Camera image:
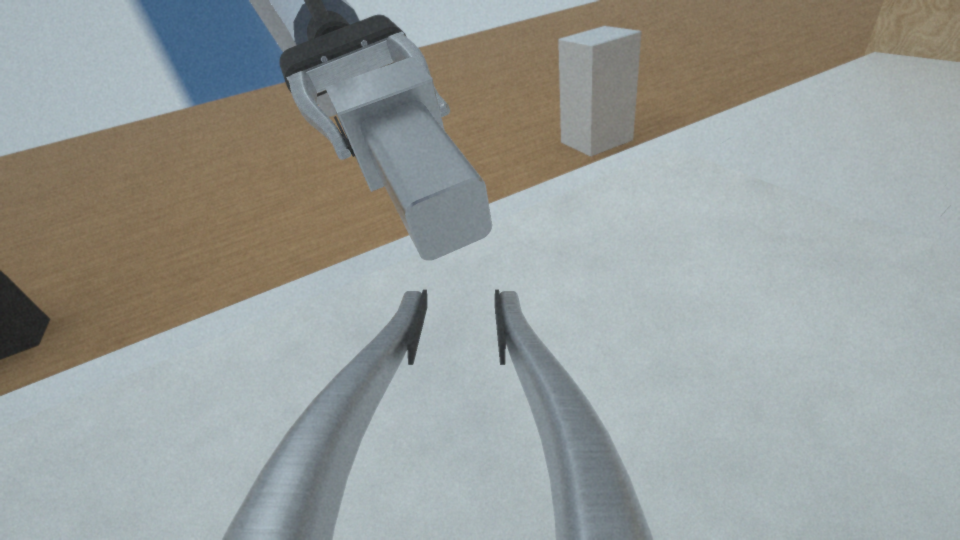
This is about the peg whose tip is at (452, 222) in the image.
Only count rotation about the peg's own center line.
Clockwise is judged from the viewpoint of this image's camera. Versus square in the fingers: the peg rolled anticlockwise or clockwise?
Clockwise
